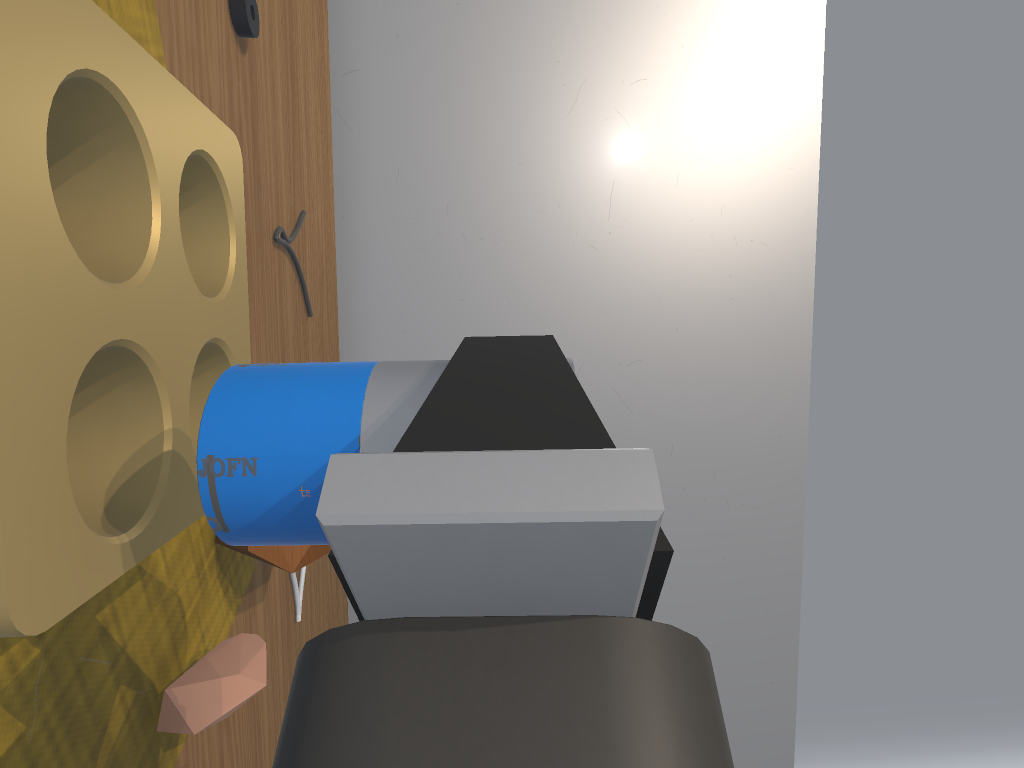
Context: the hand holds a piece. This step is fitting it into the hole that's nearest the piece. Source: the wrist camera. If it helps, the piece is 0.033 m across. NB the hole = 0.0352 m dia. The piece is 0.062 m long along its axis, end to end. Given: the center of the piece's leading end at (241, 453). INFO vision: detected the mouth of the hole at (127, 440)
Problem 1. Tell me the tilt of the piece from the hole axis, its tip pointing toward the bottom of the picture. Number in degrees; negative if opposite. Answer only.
0
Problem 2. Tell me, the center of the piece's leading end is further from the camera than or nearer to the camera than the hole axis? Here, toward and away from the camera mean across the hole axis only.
nearer
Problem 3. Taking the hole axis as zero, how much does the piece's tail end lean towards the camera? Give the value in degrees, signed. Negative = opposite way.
7
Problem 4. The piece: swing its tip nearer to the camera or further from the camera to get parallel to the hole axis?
nearer
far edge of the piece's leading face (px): (276, 451)
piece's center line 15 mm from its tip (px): (322, 452)
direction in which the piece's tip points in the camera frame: [-1.00, 0.02, 0.02]
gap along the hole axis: 21.6 mm
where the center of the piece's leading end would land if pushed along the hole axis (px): (117, 456)
